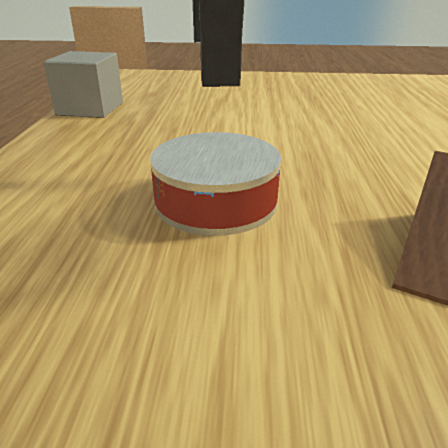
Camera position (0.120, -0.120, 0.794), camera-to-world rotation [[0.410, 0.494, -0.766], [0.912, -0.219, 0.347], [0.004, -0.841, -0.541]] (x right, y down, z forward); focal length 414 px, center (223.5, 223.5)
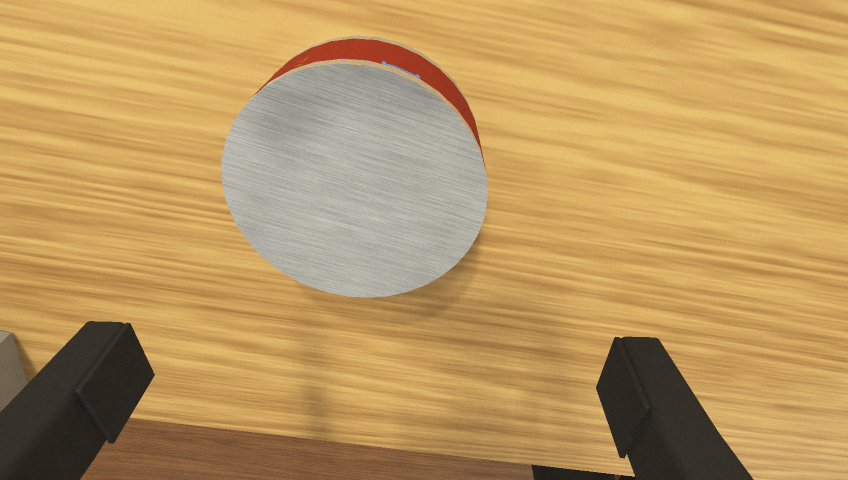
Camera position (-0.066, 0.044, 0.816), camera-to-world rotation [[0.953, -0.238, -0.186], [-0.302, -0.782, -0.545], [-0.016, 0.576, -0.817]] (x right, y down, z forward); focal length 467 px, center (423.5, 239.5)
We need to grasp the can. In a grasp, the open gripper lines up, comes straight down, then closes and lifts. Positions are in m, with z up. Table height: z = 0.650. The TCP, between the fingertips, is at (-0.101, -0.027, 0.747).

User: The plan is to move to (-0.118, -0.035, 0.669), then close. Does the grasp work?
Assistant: Yes

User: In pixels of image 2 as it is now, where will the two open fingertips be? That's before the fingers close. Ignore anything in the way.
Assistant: (225, 208) and (495, 216)

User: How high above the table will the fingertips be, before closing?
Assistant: 0.019 m

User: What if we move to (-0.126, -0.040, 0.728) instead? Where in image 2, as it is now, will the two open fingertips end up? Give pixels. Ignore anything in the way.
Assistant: (133, 343) and (497, 354)

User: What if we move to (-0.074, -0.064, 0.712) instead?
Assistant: (348, 323) and (669, 333)

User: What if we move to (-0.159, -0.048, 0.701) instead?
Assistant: (110, 317) and (399, 325)

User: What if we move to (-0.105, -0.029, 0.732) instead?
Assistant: (167, 309) and (570, 321)
